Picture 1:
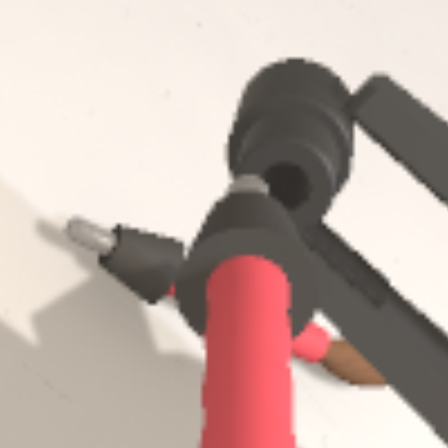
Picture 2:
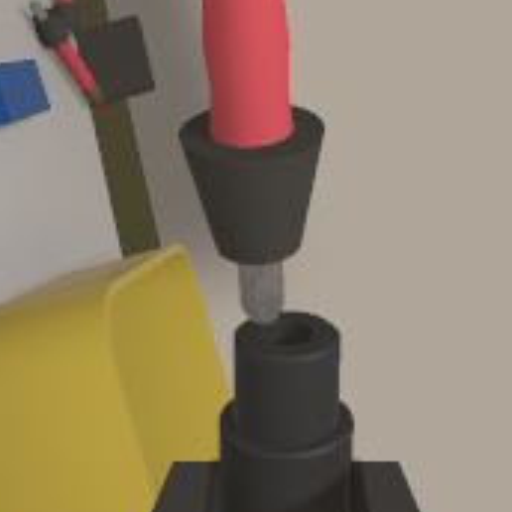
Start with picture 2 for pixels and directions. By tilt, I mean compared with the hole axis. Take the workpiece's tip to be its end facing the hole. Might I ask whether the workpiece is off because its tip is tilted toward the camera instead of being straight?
No
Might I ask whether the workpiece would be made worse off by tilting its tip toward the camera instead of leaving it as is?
No
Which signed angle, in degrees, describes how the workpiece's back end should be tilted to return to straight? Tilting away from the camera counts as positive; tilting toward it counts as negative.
+8°
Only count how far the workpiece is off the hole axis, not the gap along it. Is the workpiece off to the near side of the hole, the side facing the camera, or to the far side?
far
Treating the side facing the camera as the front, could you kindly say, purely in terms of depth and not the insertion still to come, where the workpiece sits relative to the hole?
Behind it
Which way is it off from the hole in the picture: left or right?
Left
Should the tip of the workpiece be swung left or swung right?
It should be swung left.
